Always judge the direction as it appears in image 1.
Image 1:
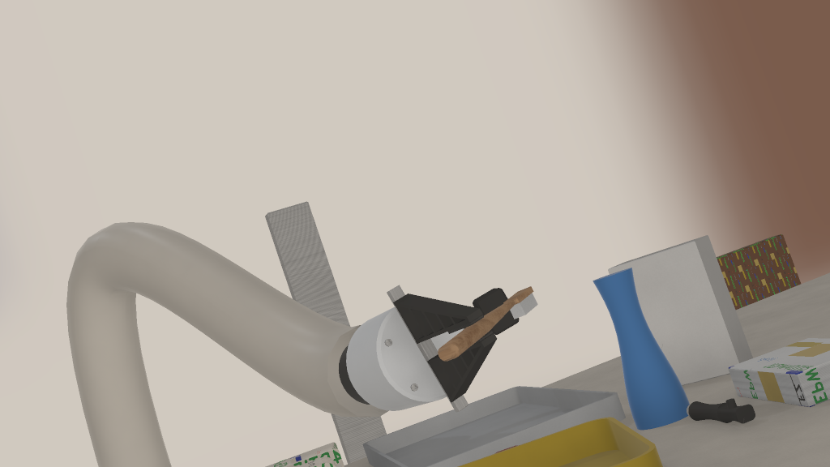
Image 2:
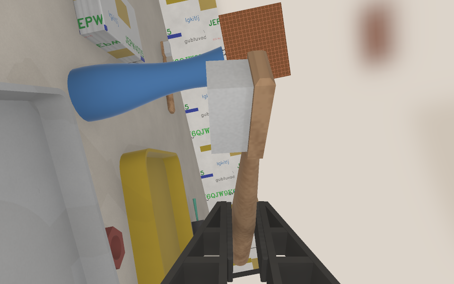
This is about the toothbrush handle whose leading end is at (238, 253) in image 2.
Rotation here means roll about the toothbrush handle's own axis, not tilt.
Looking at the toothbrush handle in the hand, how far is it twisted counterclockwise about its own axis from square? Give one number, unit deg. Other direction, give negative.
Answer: -5
